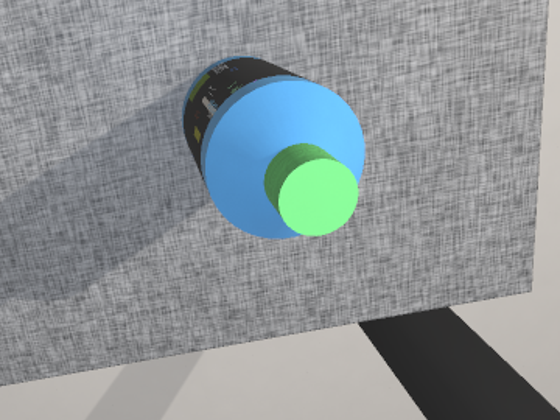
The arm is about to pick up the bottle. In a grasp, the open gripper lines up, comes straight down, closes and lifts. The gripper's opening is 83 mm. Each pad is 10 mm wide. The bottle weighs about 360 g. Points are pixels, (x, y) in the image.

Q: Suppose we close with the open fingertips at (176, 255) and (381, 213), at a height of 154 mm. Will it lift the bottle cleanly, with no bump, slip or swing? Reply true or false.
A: false
